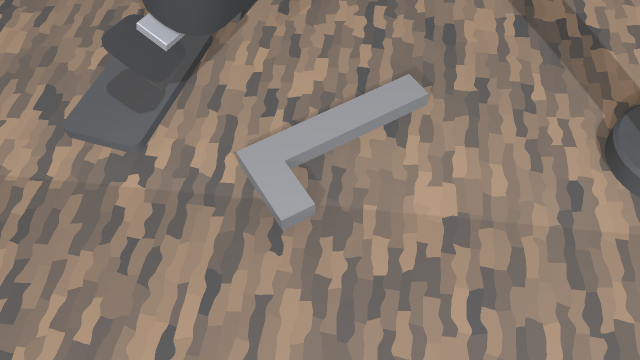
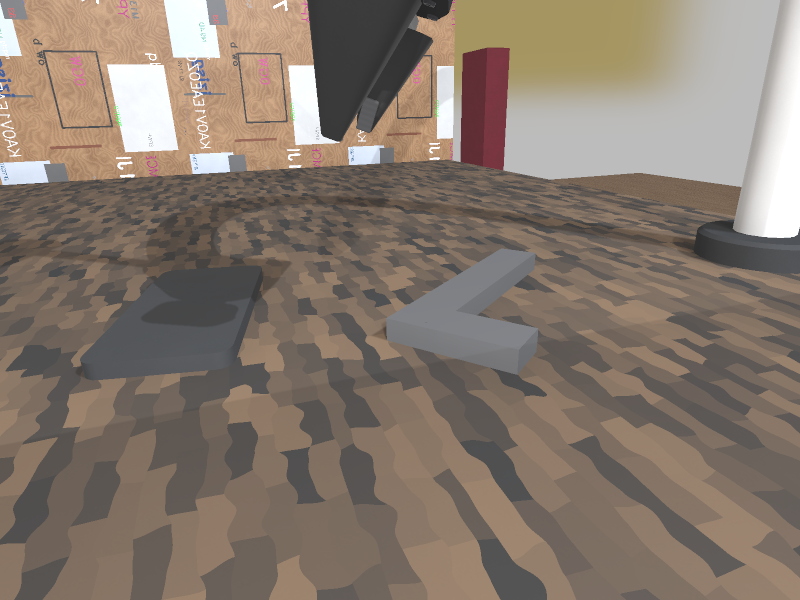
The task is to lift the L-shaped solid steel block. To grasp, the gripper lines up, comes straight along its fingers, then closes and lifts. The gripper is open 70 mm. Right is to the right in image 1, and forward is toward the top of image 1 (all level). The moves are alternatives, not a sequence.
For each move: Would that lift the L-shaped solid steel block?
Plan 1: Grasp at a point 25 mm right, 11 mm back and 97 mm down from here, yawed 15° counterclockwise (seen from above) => No
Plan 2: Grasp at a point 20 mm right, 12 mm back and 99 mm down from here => No
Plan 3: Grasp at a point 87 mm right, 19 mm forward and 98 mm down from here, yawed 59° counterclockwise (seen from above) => Yes
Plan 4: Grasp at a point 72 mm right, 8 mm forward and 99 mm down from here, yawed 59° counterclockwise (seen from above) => Yes
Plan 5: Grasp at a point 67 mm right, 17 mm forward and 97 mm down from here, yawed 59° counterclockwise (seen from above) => Yes
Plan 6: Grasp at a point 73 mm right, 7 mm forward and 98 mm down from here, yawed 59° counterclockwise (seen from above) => Yes
